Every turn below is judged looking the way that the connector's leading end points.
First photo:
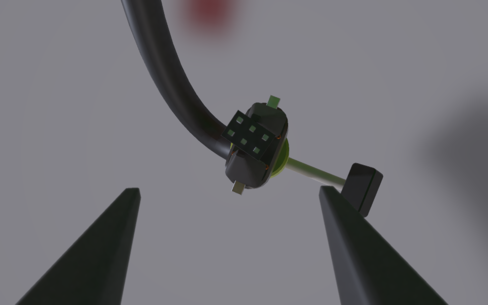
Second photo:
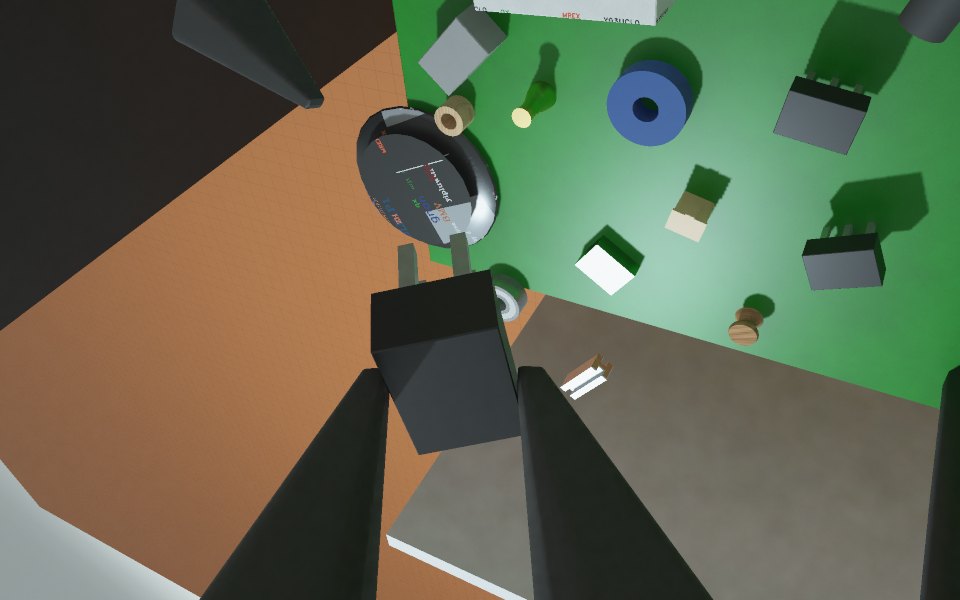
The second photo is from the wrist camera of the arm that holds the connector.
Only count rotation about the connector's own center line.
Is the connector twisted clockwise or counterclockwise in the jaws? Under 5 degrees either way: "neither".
counterclockwise
